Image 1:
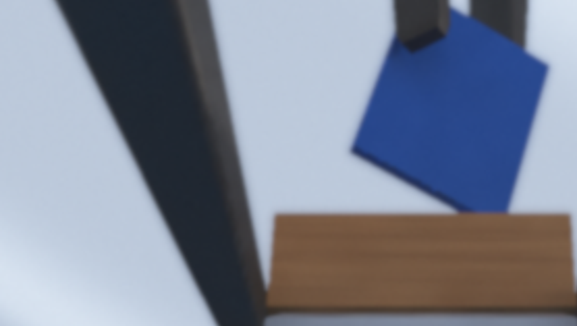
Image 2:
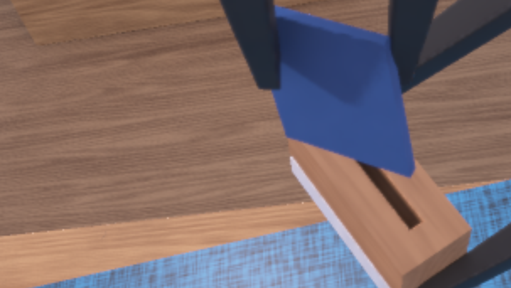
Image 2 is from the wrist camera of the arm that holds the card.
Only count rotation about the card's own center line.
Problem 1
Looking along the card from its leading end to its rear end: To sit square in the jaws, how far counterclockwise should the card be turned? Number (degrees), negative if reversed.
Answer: -29

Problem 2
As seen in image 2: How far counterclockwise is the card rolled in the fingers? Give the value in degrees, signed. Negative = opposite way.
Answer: -29

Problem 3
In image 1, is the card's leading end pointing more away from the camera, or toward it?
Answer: toward

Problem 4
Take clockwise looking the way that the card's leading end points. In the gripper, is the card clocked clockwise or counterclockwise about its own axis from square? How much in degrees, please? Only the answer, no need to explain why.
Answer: clockwise, 29°

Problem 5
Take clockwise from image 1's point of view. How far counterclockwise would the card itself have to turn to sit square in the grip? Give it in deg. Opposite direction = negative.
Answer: -29
